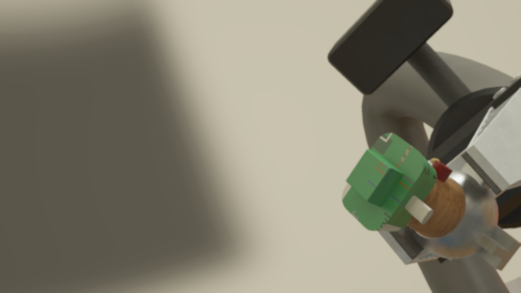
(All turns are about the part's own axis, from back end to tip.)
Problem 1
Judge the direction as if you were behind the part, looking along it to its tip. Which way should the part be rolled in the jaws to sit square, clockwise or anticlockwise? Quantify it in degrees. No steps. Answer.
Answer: 18° anticlockwise
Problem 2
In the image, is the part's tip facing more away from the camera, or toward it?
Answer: toward
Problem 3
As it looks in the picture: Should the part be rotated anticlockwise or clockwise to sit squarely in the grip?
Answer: clockwise
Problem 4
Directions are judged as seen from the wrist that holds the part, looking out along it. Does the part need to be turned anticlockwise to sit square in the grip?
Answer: yes
